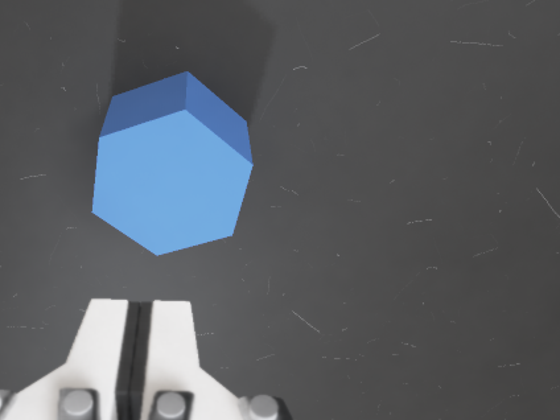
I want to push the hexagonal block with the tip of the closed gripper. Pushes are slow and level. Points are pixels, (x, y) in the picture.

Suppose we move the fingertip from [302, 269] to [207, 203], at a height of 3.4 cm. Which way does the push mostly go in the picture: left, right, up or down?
left

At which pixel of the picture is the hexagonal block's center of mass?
[171, 165]

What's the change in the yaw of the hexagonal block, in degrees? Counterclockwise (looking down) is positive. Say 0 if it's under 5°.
0
